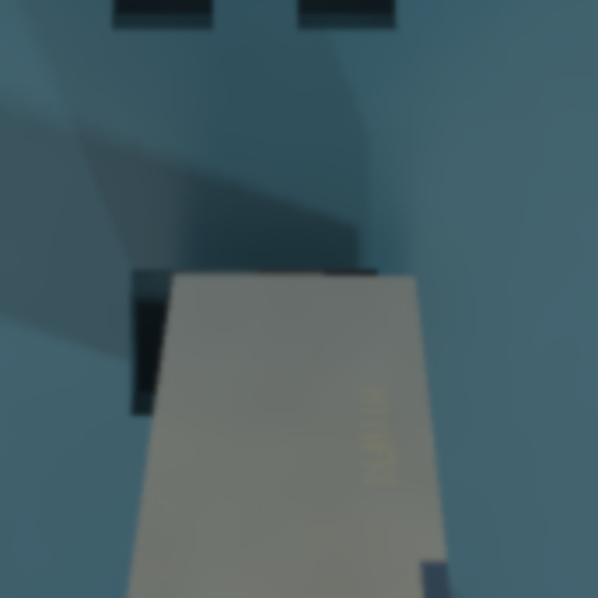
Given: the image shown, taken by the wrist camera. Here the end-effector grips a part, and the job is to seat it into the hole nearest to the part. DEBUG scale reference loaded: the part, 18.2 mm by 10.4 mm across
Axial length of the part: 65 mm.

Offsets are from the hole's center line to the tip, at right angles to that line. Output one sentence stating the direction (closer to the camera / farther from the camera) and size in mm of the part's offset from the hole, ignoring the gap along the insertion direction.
The part is 2 mm closer to the camera.
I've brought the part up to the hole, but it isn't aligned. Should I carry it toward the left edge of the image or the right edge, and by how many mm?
The left edge, 3 mm
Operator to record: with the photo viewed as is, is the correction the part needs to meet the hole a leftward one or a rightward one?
Leftward
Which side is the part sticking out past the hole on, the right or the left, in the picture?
right
